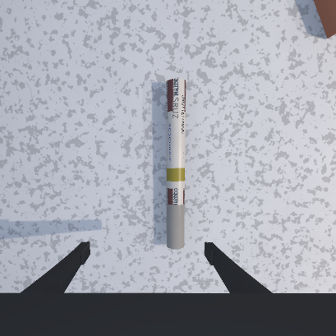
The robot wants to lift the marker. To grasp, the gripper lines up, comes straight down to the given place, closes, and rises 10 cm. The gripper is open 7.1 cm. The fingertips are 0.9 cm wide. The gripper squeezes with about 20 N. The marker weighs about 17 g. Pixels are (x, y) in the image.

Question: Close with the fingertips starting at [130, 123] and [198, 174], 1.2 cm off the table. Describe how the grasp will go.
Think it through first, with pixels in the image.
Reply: Way in: clear.
The fingers overlap it by 0.4 cm from their tips.
They meet a corner or a slope.
That's too steep for friction to hold.
Answer: It slips out of the fingers as they lift.
